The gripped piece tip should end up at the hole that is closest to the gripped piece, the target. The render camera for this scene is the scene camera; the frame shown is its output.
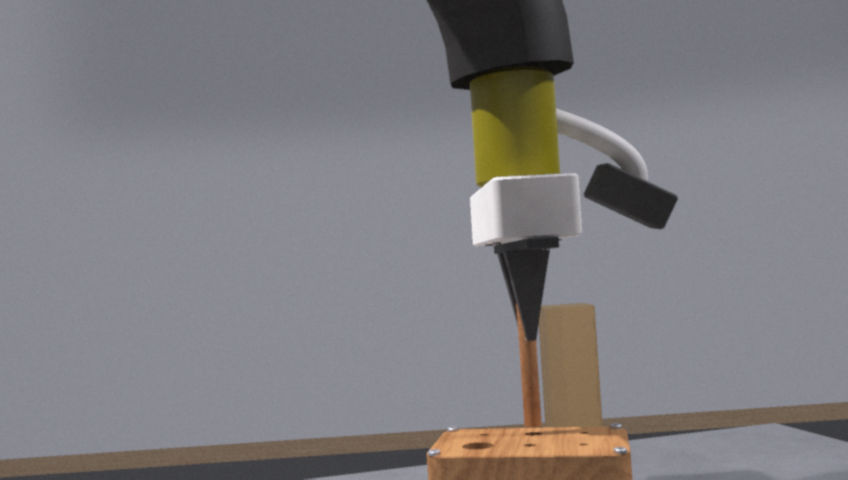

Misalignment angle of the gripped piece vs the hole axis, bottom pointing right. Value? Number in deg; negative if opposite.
0

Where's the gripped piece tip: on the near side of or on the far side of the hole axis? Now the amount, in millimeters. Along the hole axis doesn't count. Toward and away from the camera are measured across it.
Can't tell exactly from this view: probably between 11 mm to the near side and 2 mm to the far side. A closer look or another angle would help.

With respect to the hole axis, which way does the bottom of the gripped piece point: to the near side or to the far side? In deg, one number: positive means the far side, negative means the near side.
0

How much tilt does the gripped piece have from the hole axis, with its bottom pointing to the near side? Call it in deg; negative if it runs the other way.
0

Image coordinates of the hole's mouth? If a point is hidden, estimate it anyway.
(533, 433)

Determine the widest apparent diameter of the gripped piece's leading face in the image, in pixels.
17

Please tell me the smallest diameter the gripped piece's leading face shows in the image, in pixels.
4

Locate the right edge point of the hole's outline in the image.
(542, 433)

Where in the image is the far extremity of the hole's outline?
(533, 431)

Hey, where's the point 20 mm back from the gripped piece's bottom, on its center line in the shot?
(530, 392)

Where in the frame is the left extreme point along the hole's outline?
(524, 434)

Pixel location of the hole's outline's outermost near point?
(533, 435)

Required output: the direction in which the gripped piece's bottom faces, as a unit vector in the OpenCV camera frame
[0.06, 1.00, -0.03]

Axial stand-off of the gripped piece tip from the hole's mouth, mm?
5 mm

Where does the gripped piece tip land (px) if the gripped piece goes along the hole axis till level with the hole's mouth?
(533, 433)
